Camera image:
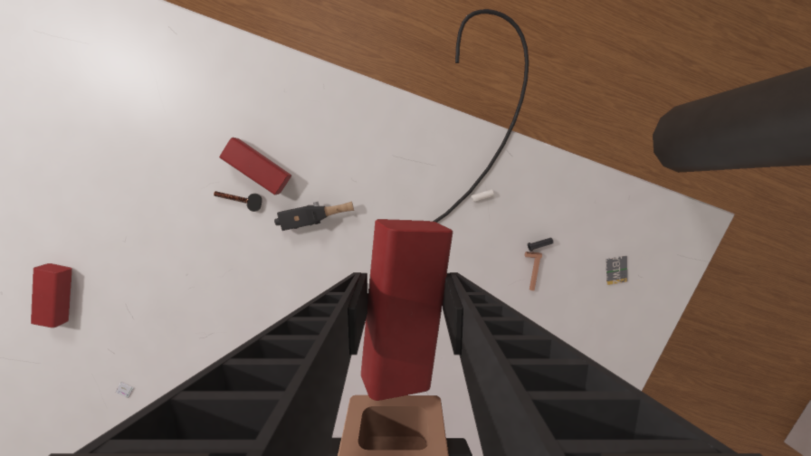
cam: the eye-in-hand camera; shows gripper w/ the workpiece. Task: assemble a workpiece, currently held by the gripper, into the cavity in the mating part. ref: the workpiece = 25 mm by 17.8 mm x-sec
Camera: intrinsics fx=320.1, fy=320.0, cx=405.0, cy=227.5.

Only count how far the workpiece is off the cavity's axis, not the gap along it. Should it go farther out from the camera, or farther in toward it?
Farther in toward the camera, 9.2 mm.

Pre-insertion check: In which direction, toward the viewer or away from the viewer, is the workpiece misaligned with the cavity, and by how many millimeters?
Away from the viewer, 9.2 mm

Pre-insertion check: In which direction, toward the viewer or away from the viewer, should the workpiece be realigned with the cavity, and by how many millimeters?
Toward the viewer, 9.2 mm

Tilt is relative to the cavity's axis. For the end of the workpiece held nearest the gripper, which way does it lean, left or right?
right

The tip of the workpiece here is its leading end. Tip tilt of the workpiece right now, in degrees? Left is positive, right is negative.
+6°

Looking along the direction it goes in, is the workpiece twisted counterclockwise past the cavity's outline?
Yes.

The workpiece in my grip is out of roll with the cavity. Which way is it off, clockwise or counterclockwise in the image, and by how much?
Counterclockwise, by 22°.

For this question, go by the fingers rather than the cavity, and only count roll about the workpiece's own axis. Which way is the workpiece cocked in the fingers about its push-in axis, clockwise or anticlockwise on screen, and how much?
anticlockwise, 22°

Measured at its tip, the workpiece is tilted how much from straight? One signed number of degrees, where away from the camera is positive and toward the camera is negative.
-5°
